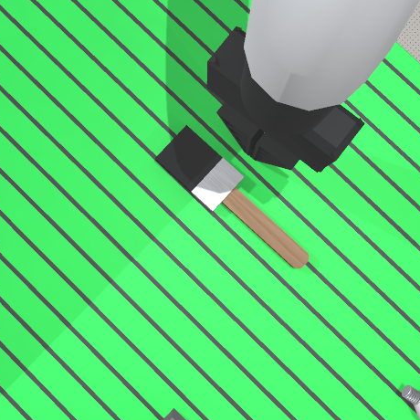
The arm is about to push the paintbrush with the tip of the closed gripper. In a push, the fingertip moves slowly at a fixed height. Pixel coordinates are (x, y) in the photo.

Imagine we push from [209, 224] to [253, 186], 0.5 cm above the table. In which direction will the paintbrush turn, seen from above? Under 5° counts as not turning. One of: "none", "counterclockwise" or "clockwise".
counterclockwise
